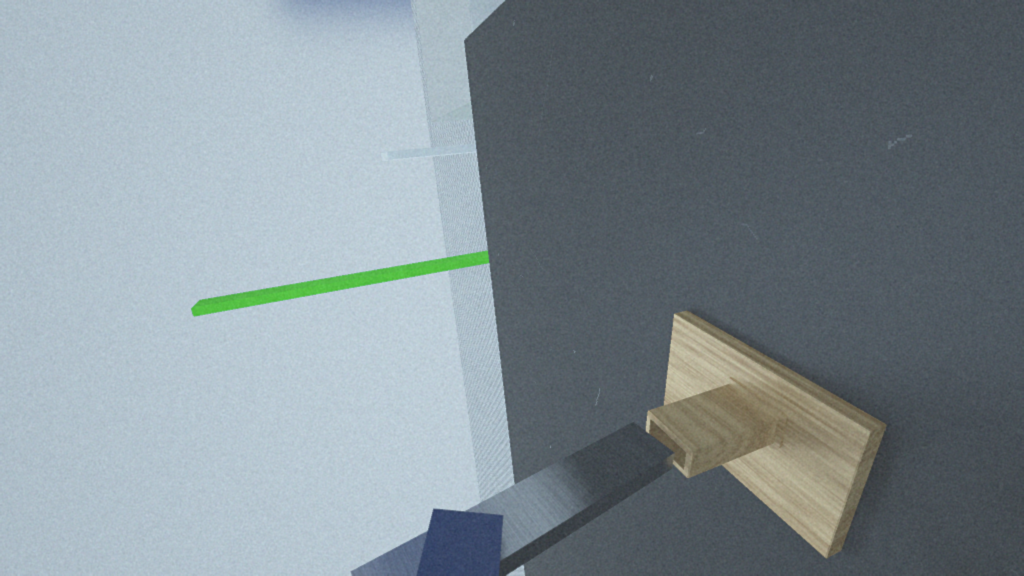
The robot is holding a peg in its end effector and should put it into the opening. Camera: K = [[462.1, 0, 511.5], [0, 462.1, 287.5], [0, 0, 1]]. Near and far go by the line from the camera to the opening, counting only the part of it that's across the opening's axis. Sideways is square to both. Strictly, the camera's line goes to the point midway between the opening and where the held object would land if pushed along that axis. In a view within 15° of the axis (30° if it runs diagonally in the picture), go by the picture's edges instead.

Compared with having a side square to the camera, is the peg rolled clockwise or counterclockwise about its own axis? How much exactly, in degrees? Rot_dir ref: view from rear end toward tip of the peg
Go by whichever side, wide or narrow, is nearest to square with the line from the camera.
Counterclockwise, 34°

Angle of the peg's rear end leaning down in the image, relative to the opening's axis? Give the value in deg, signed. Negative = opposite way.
7

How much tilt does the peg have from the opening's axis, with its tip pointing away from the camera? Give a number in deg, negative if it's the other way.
9
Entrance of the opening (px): (666, 443)
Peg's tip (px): (651, 444)
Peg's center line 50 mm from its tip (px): (525, 518)
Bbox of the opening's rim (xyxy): [648, 418, 686, 470]
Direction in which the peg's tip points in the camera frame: [0.83, -0.22, 0.51]
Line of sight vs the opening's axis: 58°

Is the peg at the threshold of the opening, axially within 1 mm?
No
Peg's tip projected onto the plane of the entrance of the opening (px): (665, 439)
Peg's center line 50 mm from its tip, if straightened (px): (508, 497)
